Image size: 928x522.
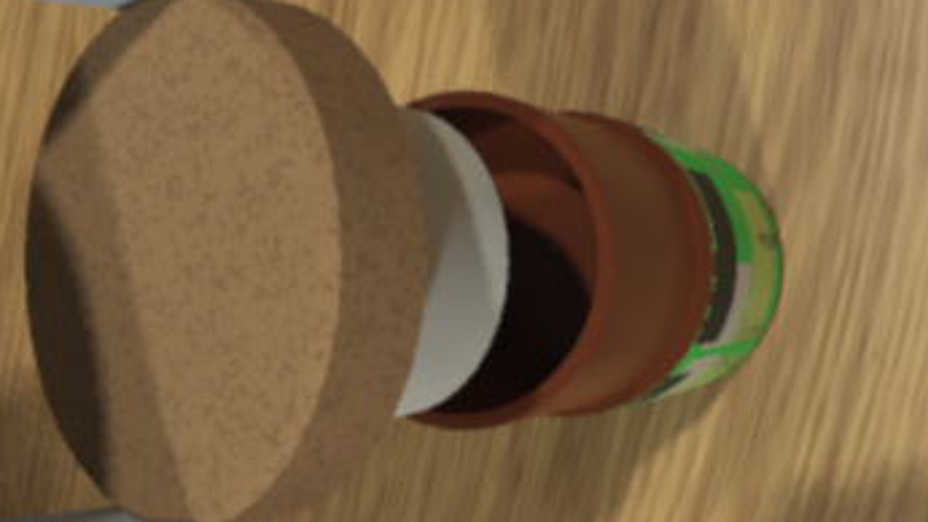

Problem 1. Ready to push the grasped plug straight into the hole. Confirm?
Not yet. Tilt the grasped plug's rear end 15° closer to the camera, pivoting on its leading end. Then push it straight in.

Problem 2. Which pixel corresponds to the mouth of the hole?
(454, 260)

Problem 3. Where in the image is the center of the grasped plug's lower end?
(389, 260)

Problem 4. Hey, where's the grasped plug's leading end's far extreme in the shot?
(291, 256)

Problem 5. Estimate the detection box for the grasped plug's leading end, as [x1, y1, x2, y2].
[291, 109, 507, 413]

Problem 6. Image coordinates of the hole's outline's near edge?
(598, 264)

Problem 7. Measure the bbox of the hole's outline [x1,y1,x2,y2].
[325, 106, 598, 414]

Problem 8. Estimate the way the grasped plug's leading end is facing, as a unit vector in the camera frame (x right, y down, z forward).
[0.81, 0.02, 0.58]

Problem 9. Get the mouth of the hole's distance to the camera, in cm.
13.3 cm

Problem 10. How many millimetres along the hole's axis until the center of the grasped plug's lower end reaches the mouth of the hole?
15.0 mm

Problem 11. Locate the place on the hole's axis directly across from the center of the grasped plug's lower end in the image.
(386, 257)

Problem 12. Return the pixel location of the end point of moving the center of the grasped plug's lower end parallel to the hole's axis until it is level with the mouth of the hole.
(457, 263)

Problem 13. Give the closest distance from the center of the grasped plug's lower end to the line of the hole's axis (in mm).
0.6 mm
